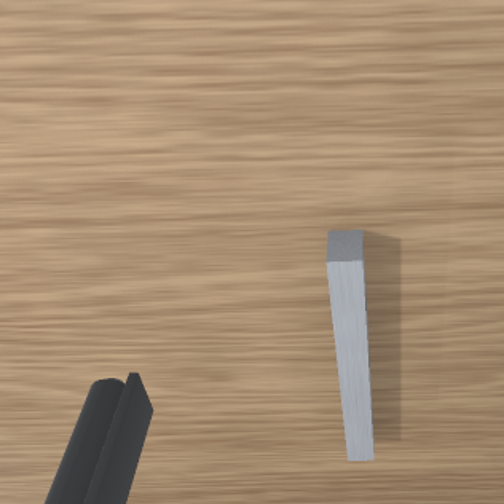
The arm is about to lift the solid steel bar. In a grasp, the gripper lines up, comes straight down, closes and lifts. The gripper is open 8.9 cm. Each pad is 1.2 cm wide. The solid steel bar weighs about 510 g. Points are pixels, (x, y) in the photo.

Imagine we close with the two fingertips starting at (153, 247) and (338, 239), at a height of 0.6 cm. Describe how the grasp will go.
A finger hits the solid steel bar on the way in.
